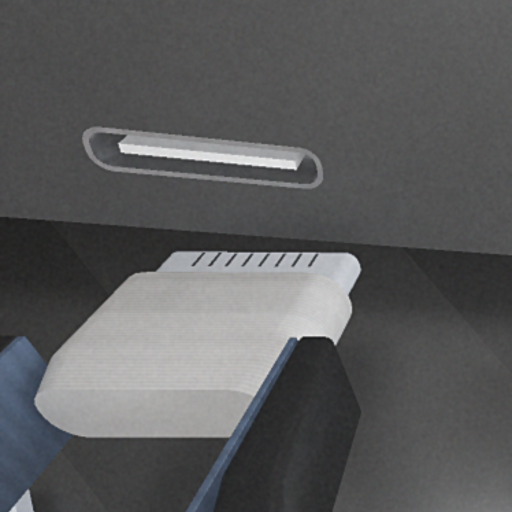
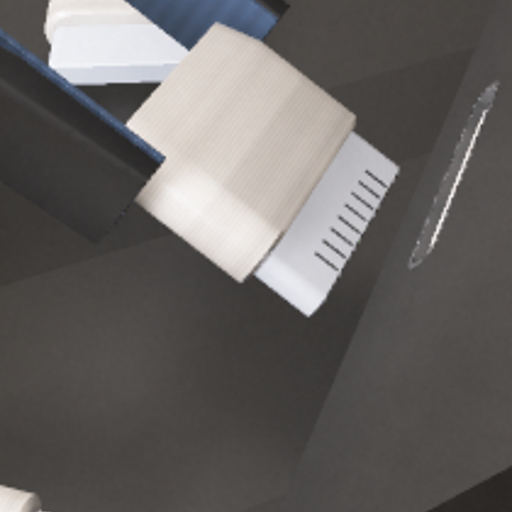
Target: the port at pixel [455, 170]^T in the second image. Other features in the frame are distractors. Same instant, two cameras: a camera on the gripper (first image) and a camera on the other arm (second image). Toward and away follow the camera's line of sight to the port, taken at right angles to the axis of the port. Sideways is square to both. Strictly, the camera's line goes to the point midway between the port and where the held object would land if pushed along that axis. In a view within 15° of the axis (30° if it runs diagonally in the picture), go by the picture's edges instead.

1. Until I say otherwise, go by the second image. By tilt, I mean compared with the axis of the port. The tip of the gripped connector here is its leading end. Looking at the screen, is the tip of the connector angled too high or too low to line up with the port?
Too low
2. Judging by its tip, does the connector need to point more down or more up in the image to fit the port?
up
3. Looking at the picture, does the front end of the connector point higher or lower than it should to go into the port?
lower
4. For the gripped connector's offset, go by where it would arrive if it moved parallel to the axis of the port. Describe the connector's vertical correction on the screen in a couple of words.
Move it up
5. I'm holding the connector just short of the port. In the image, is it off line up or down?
down
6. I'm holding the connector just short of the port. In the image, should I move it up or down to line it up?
up
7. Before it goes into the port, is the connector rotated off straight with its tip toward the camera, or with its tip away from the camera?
It's rotated with its tip toward the camera.
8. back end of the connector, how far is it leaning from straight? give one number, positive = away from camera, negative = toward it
+6°
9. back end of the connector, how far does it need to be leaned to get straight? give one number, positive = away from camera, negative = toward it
-6°
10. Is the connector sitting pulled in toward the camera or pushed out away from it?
Pushed out away from the camera, 8 mm.
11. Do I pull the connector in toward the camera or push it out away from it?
Pull it in toward the camera, 8 mm.
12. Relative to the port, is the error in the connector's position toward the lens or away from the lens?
Away from the lens
